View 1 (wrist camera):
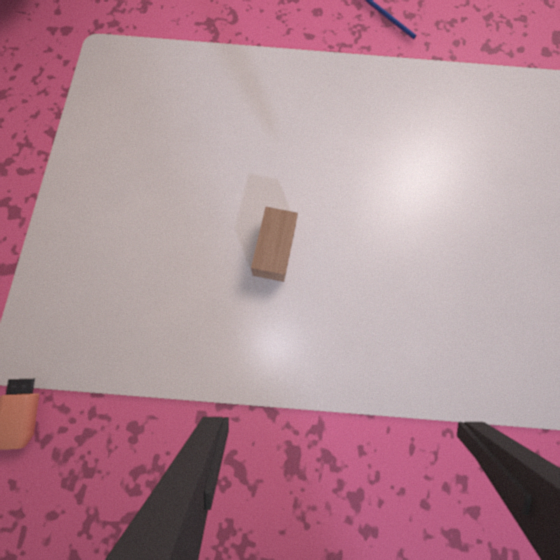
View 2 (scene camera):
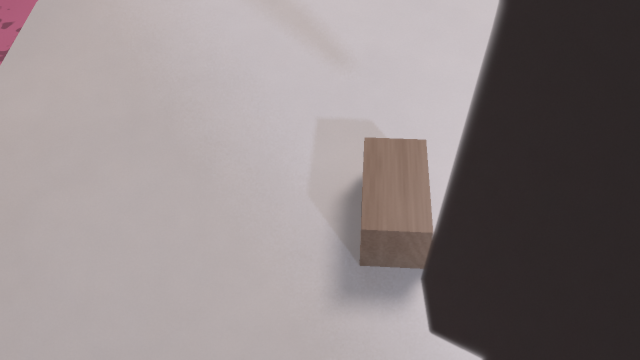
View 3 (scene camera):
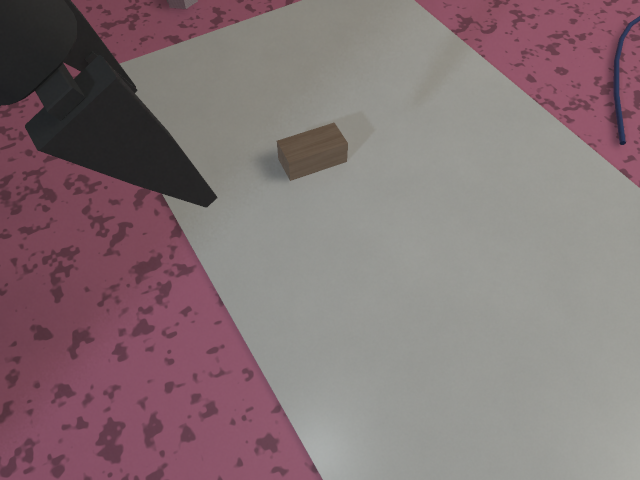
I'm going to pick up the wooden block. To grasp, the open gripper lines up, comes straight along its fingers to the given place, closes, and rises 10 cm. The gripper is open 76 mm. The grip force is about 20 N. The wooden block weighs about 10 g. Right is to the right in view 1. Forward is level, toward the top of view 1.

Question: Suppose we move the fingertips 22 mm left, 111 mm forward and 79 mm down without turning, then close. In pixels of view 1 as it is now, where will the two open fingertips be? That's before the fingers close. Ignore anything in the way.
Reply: (217, 219) and (335, 222)

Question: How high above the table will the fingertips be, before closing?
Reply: 18 mm

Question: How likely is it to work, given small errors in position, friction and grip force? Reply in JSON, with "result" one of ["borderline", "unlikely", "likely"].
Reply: {"result": "borderline"}

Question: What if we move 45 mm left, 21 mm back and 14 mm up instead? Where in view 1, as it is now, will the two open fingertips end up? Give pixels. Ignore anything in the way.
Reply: (54, 516) and (333, 521)

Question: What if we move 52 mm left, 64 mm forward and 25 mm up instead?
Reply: (57, 213) and (305, 220)

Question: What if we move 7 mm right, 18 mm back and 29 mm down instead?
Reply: (254, 460) and (443, 464)

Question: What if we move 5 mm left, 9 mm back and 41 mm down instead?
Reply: (228, 432) and (400, 436)
